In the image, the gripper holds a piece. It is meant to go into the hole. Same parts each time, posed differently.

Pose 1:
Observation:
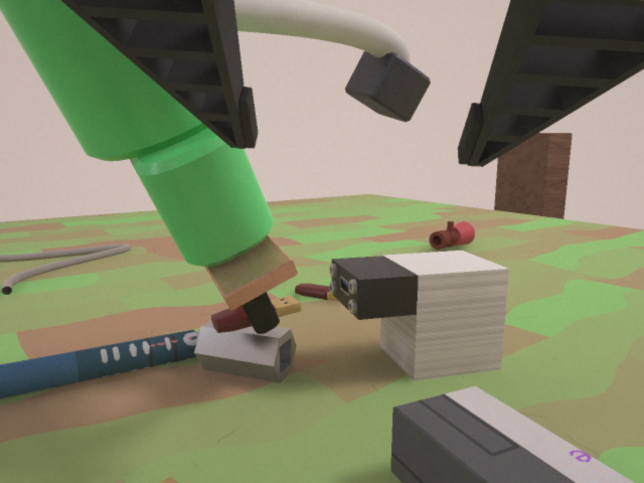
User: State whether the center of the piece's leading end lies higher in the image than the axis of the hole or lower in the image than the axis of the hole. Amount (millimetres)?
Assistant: 6.3 mm lower
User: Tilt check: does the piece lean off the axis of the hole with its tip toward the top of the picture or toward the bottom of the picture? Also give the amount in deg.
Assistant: 9° up

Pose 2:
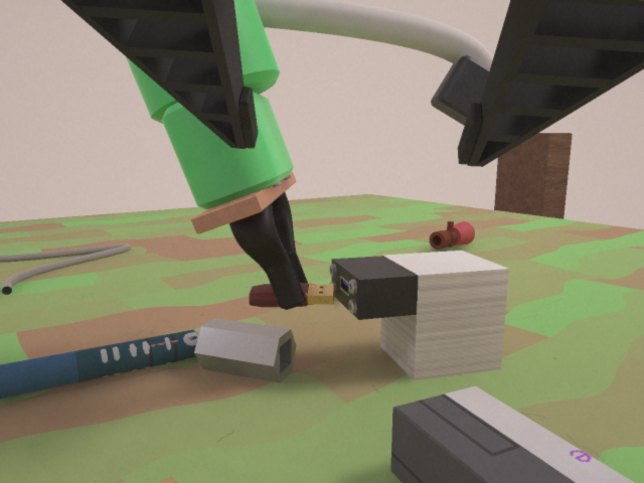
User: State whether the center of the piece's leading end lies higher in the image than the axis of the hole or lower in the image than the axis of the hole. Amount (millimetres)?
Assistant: 3.4 mm lower
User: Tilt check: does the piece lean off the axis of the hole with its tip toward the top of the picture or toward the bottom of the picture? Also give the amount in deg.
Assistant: 3° down
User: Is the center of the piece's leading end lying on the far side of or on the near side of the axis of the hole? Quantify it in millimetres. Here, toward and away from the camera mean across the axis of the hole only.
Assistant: 6.5 mm to the near side
